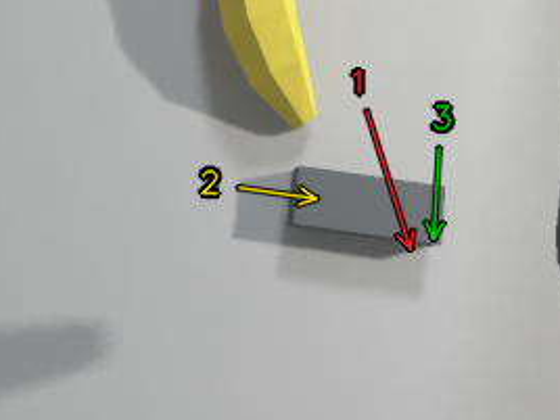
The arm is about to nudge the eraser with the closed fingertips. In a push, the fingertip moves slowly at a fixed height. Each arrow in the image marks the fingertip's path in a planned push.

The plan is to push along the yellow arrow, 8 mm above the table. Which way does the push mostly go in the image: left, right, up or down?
right

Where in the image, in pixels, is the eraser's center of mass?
(364, 206)

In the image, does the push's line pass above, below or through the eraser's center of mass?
Through it

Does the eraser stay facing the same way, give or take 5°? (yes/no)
yes
